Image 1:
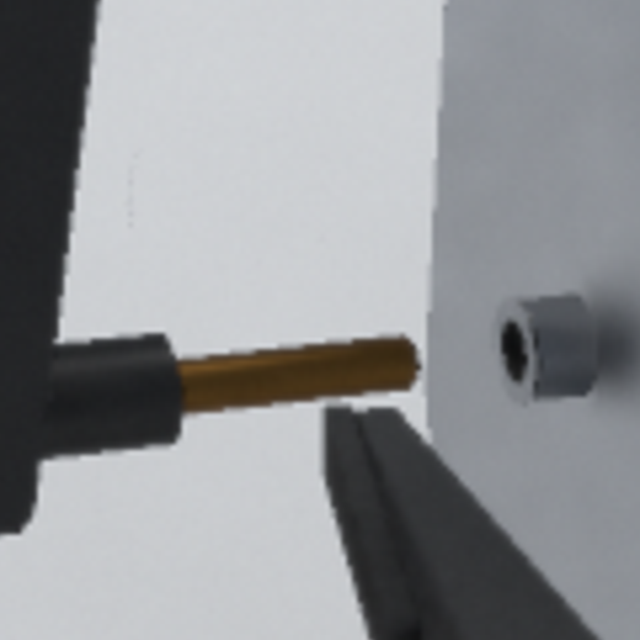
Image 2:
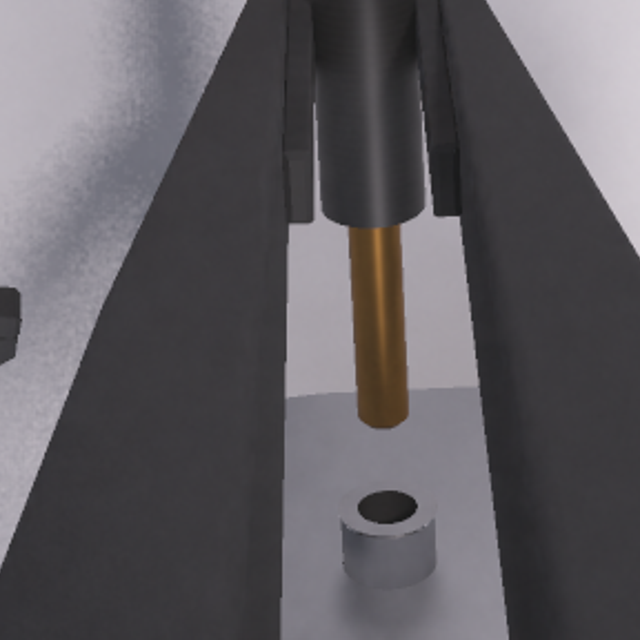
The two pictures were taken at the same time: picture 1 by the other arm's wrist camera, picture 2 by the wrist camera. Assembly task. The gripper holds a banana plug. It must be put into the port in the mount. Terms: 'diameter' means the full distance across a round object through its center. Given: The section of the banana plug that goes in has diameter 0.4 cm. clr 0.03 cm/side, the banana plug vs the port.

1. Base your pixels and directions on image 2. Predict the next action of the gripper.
It's lined up and straight, so push it straight in.
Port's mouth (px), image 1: (514, 351)
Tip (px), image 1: (413, 361)
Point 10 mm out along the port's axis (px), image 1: (381, 365)
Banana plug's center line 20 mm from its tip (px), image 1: (139, 391)
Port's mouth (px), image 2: (387, 507)
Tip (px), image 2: (383, 420)
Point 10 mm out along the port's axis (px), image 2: (382, 392)
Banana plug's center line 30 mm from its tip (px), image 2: (365, 55)
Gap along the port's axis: 8 mm
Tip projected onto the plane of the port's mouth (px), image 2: (387, 508)
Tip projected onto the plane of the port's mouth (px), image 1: (514, 350)
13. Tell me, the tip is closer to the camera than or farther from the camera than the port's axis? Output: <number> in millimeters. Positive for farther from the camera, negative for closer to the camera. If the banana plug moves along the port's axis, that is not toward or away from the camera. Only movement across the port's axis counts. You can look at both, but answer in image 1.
0
